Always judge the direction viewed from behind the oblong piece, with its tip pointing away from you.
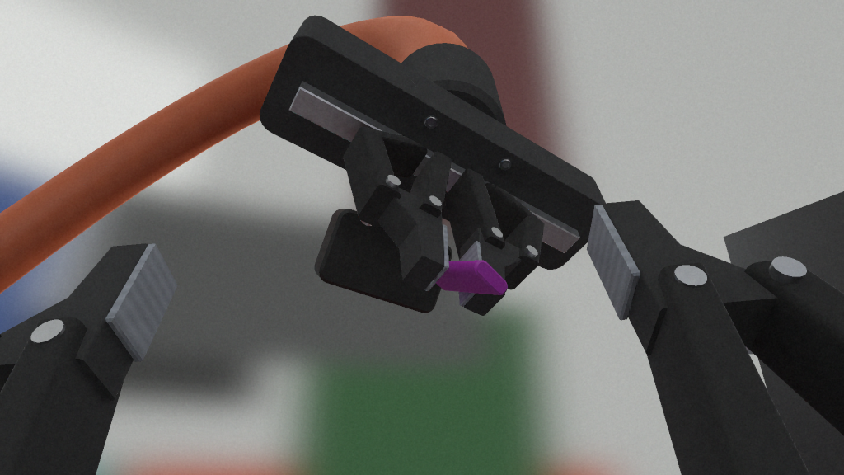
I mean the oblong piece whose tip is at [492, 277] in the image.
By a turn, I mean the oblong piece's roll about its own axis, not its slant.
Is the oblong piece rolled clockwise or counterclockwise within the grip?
Counterclockwise
